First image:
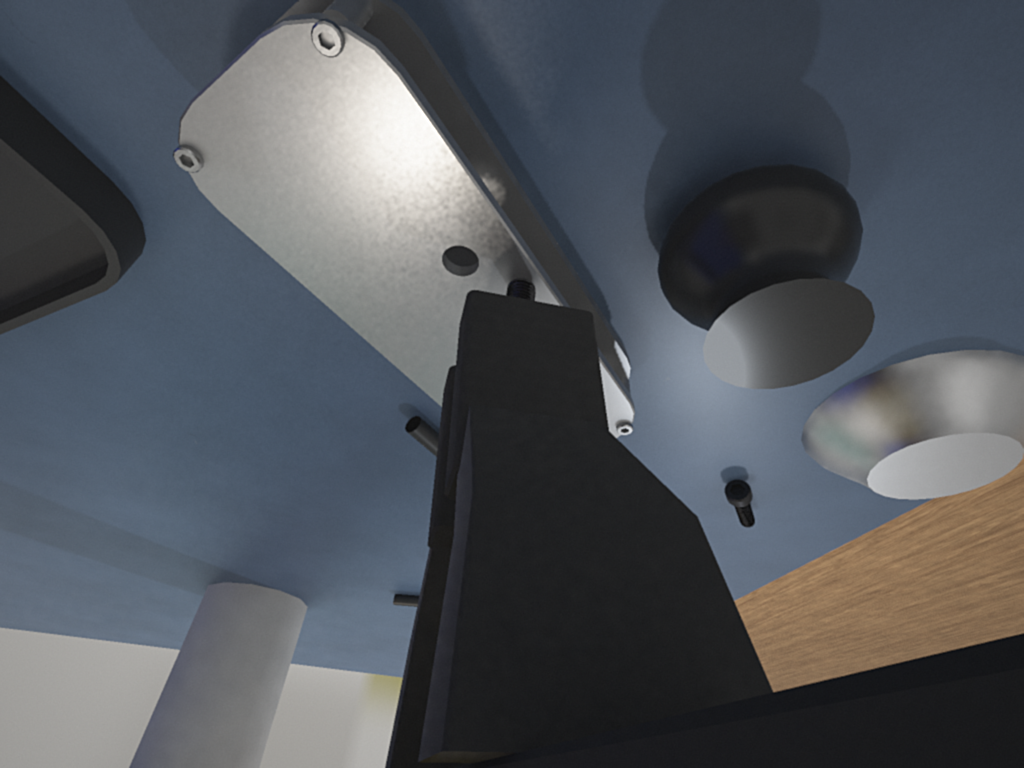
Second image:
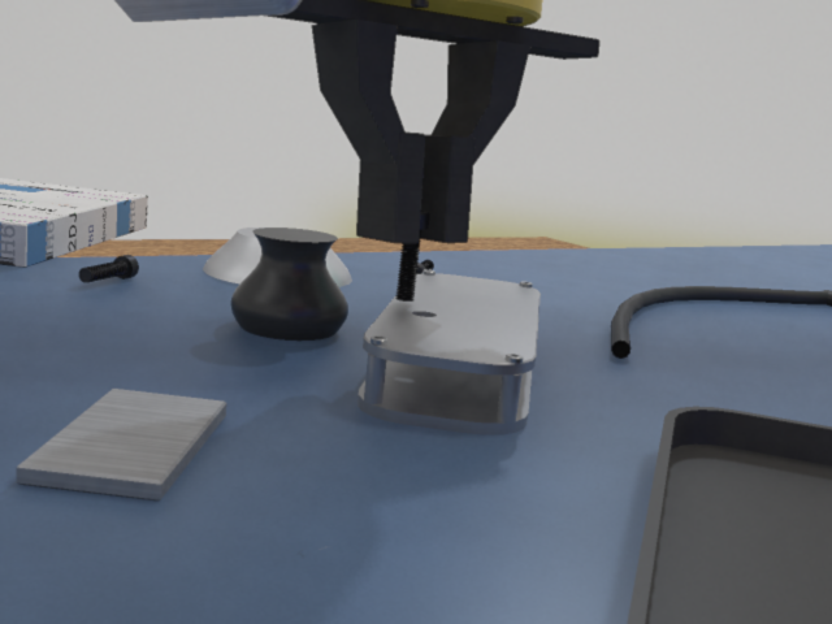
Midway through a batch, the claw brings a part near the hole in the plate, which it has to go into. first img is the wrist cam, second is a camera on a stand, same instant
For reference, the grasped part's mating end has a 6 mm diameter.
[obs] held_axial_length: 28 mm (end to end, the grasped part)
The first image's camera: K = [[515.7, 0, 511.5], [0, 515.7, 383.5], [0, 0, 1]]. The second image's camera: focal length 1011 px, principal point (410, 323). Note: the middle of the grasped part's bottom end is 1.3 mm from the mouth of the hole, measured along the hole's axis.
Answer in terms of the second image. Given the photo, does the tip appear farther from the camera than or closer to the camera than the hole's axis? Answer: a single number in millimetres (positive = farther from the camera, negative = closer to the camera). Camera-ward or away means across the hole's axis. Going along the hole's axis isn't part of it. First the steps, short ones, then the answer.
The second image: tip at (404, 299), hole at (424, 314)
The first image: tip at (521, 289), hole at (460, 261)
Let g be the gap along the axis, d the offset away from the second image's camera, and s the offset to the right in the second image
s ≈ -6.4 mm
In the second image it looks 3.8 mm out along the axis: 0.98 g + 0.22 d = 3.8
In the first image it looks 13.2 mm across the axis (right is positive): 0.8 d - 0.6 s = 13.2
Solving: g = 1.3 mm, d = 11.7 mm
=> 11.7
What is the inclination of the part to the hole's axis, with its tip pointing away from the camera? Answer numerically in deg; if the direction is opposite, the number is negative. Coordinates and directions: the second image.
1
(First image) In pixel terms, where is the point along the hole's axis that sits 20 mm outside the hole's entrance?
(445, 332)
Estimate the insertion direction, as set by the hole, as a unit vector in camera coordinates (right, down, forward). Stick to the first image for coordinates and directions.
[0.07, -0.77, 0.64]
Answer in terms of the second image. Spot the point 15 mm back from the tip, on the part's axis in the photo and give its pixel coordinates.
(410, 252)
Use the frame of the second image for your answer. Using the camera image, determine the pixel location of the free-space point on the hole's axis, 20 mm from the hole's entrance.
(431, 247)
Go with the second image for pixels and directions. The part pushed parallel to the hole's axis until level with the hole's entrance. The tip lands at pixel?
(404, 303)
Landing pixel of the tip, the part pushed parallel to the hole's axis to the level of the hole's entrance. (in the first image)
(521, 284)
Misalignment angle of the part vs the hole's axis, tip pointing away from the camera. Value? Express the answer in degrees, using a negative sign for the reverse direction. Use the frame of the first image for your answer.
0
